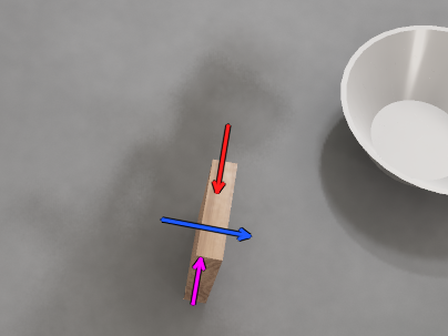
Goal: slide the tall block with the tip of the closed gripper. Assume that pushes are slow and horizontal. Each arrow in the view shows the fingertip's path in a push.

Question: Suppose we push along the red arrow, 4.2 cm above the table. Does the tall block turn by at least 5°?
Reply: No.
